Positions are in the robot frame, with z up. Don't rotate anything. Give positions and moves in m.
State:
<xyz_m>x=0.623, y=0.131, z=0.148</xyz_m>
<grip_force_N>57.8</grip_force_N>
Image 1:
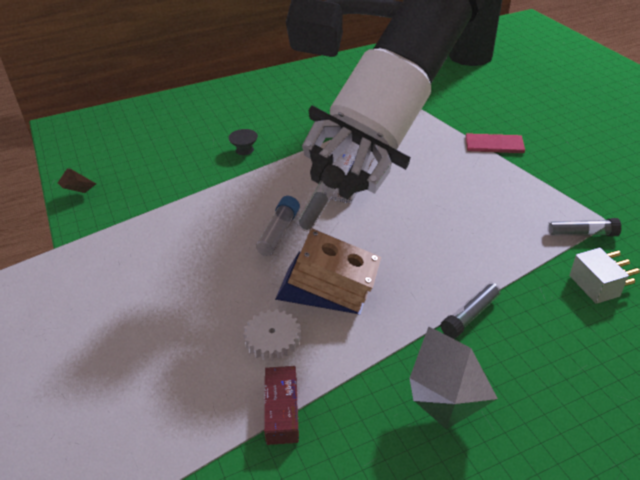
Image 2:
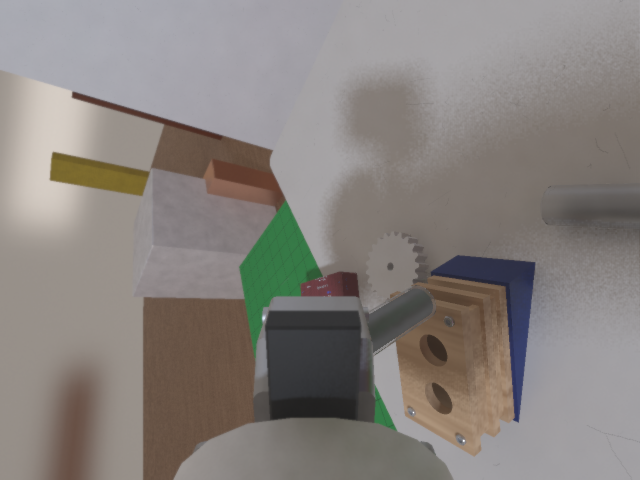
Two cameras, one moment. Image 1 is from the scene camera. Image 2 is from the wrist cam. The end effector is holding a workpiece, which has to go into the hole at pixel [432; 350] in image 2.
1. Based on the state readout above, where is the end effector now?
x=0.623, y=0.131, z=0.148
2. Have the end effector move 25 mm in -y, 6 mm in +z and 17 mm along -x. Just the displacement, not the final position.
x=-0.017, y=-0.025, z=0.006
